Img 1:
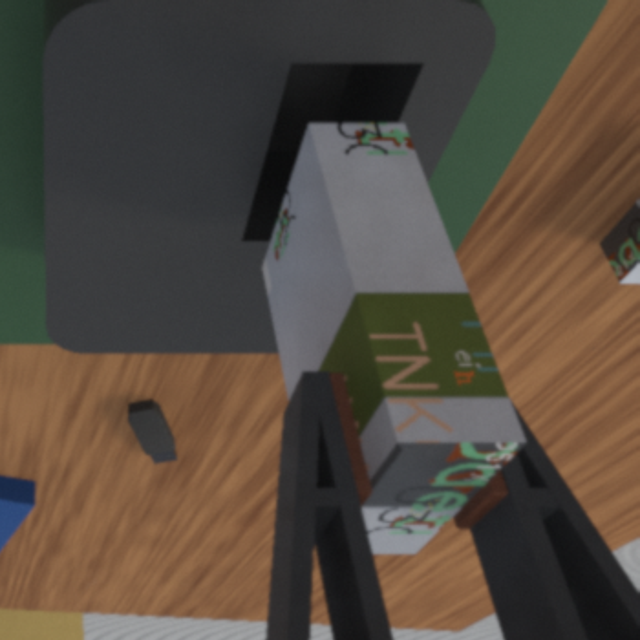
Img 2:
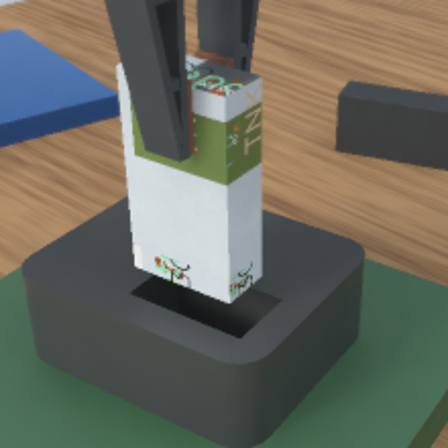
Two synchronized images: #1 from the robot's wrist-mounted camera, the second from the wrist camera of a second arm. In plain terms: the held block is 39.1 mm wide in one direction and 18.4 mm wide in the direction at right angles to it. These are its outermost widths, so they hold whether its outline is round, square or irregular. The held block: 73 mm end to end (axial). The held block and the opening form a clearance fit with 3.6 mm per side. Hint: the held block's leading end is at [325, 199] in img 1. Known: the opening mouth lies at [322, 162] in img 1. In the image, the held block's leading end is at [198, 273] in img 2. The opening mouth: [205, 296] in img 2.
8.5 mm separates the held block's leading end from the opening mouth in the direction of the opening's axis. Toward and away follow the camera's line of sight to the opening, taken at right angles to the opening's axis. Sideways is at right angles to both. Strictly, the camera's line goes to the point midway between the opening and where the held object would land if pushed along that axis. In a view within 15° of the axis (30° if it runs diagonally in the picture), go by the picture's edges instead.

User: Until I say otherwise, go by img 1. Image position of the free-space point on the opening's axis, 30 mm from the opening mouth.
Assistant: [350, 263]

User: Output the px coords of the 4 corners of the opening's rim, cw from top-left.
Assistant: [291, 62], [424, 62], [346, 241], [241, 241]

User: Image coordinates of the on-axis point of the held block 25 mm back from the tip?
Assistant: [349, 287]

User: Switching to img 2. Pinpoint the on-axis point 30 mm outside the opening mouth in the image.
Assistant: [202, 222]

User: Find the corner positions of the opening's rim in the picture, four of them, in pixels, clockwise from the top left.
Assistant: [128, 293], [175, 258], [282, 299], [240, 339]

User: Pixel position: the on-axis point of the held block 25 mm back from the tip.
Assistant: [195, 210]

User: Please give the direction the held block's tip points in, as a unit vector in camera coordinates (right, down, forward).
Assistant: [-0.05, 0.84, 0.54]

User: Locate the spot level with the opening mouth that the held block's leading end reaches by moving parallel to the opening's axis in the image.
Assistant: [199, 293]

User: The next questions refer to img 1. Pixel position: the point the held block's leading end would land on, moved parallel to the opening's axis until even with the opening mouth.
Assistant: [318, 173]

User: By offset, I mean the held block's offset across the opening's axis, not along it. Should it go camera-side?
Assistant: Yes.

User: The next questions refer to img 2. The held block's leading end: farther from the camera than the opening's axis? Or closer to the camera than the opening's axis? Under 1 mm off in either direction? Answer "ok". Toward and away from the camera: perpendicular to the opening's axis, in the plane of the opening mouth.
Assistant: farther

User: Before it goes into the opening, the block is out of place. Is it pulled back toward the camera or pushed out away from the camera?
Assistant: Pushed out
